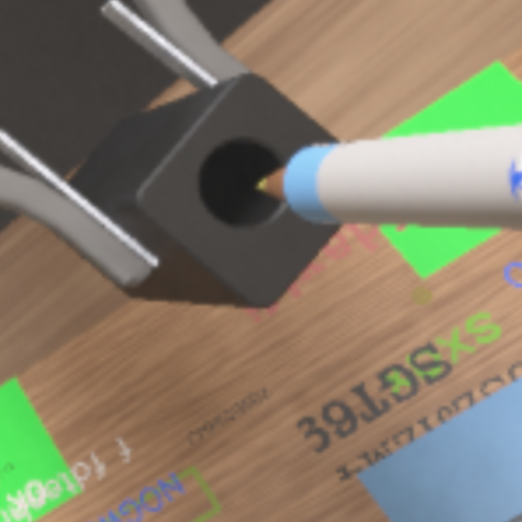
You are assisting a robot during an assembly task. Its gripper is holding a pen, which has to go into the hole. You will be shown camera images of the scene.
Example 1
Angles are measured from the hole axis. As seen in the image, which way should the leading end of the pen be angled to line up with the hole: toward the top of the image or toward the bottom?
bottom
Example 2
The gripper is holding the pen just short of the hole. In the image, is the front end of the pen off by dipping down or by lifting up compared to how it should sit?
up
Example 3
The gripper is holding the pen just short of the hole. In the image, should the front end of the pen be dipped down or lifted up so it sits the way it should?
down
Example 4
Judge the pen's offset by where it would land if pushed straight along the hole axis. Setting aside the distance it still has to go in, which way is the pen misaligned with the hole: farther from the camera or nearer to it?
Nearer
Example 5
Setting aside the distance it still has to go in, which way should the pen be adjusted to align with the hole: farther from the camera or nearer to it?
Farther
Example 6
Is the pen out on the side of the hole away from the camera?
No
